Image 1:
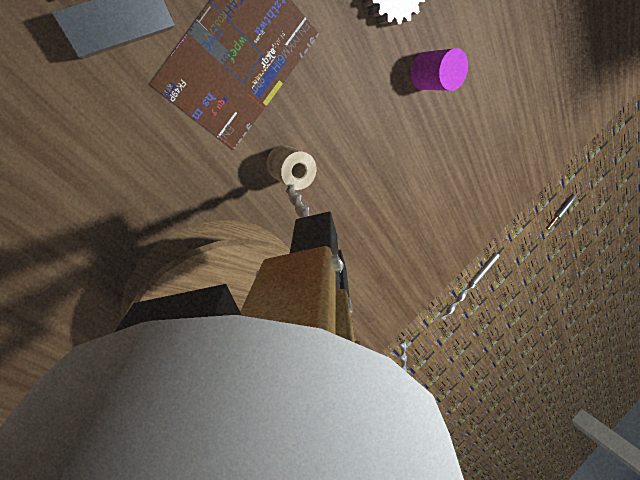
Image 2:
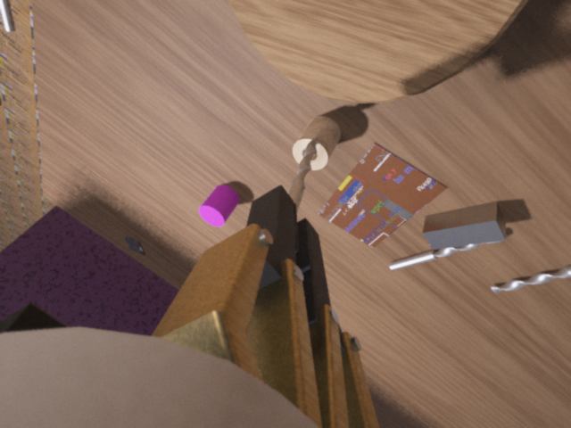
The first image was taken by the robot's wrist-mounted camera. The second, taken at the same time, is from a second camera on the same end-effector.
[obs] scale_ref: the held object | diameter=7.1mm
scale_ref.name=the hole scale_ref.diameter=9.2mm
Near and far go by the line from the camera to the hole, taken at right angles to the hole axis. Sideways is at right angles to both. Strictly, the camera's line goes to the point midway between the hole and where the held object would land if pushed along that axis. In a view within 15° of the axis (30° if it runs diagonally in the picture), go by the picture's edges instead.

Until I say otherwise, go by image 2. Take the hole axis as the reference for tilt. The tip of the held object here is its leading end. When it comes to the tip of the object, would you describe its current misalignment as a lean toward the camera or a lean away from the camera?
Away
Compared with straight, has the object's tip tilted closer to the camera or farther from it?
Farther from the camera.
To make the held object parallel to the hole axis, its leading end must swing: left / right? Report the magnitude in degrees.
6 deg right
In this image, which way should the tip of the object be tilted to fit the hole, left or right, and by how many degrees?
Right, 6 degrees
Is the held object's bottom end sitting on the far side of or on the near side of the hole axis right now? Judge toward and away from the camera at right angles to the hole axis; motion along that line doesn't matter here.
Near side
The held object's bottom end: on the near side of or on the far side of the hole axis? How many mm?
11 mm to the near side
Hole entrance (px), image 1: (299, 171)
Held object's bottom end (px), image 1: (290, 188)
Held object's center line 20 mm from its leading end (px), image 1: (297, 200)
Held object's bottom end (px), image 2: (314, 141)
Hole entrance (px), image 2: (309, 155)
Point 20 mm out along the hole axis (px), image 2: (297, 175)
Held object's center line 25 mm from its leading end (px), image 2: (306, 163)
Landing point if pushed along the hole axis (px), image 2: (315, 140)
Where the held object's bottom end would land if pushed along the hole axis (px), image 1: (289, 188)
